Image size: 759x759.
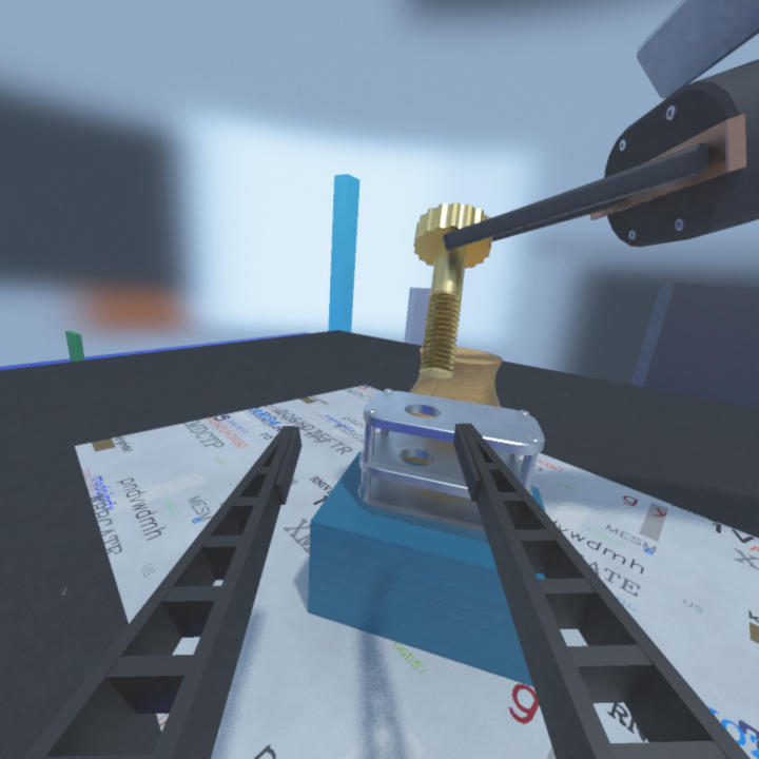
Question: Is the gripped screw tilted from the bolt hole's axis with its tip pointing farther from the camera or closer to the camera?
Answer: closer
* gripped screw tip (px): (435, 374)
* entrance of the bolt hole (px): (422, 410)
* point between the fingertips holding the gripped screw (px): (441, 247)
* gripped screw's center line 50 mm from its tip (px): (448, 276)
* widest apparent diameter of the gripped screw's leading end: 31 px
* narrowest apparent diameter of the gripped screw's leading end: 7 px
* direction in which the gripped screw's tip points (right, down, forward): [-0.15, 0.97, -0.20]
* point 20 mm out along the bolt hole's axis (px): (427, 370)
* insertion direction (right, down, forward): [-0.08, 0.96, 0.28]
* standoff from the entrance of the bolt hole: 18.6 mm
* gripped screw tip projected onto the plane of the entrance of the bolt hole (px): (430, 411)
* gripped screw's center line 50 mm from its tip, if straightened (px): (450, 261)
